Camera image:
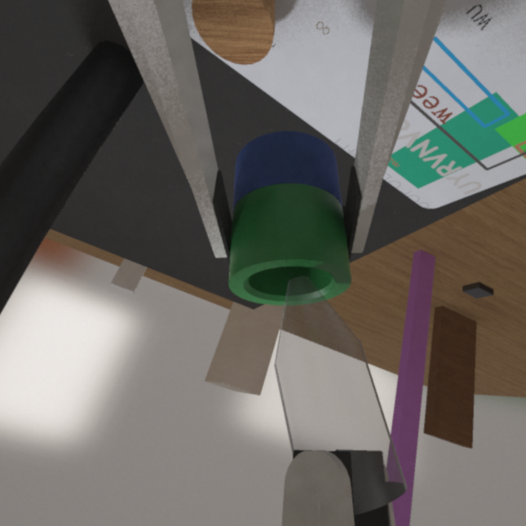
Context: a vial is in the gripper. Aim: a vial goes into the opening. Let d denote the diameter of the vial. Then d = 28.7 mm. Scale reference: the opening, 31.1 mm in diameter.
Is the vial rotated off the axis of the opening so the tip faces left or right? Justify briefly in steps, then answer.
Tip at (298, 280)
50 mm back along its center line: (339, 438)
If it were straight, that would be at (306, 444)
The difference has a component of 34.6 px right
At about 3.48 px/mm, that's 34.6 / 3.48 = 9.9 mm
Its rear end leans asin(9.9 / 50) = 11° that way, so its tip points left
Final answer: left

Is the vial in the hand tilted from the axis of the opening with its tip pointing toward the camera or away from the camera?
toward

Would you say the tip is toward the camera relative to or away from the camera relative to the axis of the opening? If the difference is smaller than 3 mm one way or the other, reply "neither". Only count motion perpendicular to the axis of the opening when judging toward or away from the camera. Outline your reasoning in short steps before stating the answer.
Tip at (298, 280), opening at (290, 285)
Gap along the axis ≈ 0.9 mm
Pushed straight in, it lands at (298, 277)
Its miss has a component of 7.7 px toward the camera
Scale that way ≈ 1.05 px/mm
Offset = 7.7 / 1.05 = 7.3 mm
Final answer: toward
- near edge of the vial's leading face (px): (298, 276)
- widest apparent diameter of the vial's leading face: 20 px
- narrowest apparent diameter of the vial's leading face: 7 px
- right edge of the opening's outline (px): (332, 284)
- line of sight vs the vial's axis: 71°
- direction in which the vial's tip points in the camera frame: [-0.23, -0.87, 0.43]
